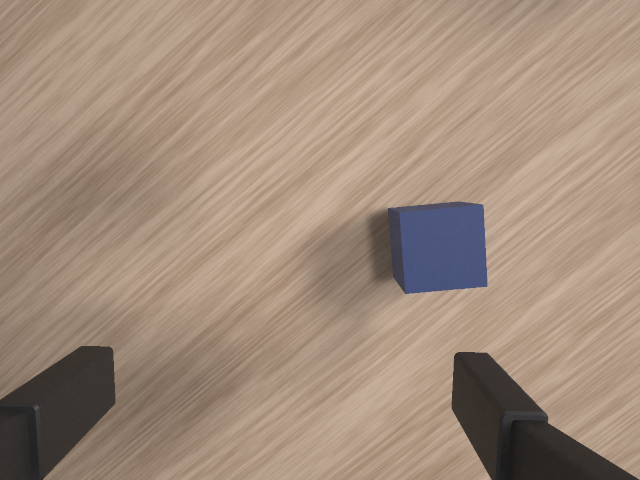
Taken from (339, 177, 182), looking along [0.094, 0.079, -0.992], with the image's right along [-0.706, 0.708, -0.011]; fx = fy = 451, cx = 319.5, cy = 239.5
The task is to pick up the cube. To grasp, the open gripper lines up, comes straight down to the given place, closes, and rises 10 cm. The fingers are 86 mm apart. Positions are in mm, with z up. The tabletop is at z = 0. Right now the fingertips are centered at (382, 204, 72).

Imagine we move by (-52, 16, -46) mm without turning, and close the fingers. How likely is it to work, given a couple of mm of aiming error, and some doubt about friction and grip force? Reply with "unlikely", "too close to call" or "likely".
too close to call
